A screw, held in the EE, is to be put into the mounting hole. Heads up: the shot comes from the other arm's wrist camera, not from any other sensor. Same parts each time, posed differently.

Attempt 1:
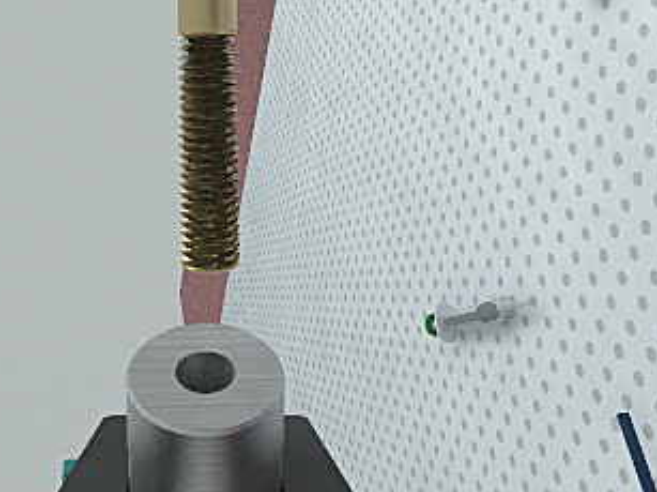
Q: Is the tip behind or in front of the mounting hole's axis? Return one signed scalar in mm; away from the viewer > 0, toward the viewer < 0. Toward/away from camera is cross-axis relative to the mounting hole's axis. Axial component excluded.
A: -4.4

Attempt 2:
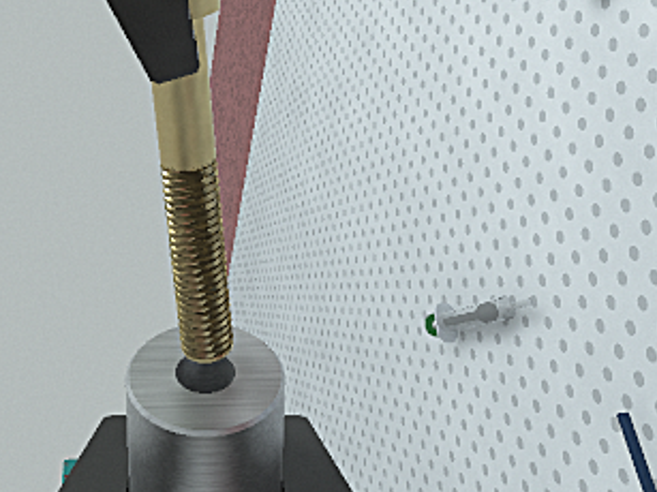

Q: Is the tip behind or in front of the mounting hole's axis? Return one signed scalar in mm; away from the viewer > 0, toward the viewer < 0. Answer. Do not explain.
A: 1.2

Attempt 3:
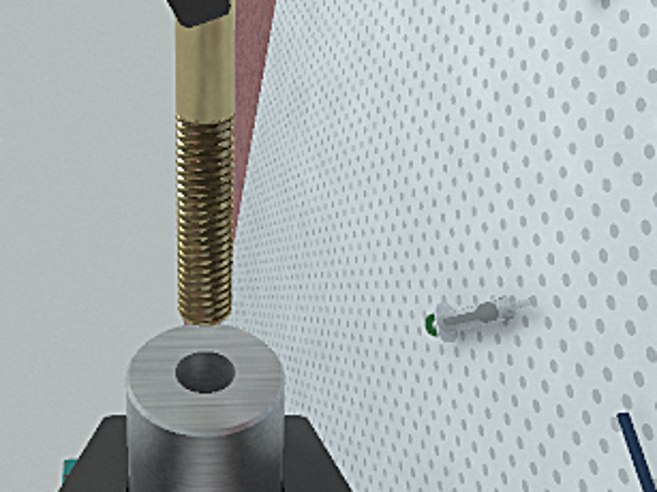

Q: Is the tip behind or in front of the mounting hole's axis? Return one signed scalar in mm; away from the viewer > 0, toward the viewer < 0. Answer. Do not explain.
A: 0.0

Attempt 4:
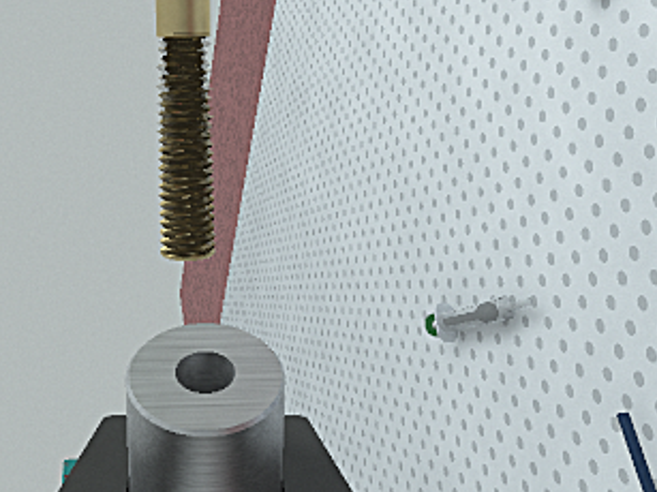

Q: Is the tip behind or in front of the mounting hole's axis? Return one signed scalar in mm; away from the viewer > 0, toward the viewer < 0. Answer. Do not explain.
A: 0.1

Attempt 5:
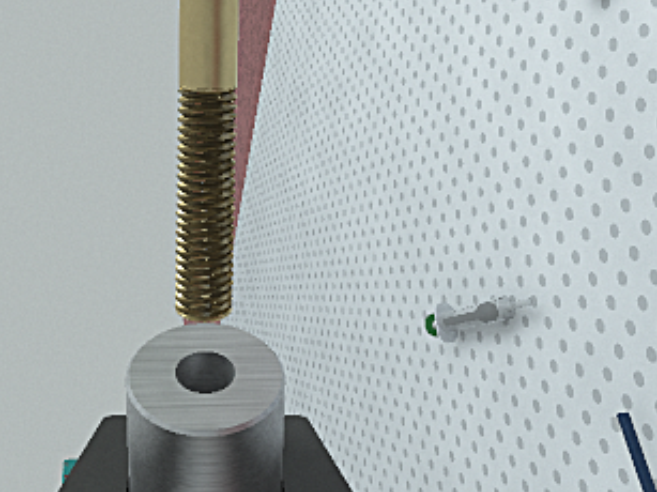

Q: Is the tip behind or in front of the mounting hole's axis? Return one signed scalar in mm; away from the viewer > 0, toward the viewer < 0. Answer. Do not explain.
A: -4.3
